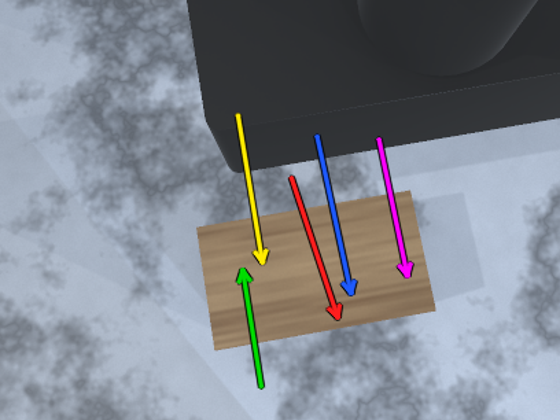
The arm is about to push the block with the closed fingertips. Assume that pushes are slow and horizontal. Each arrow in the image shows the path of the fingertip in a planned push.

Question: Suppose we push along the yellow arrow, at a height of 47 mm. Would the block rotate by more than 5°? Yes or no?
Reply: Yes
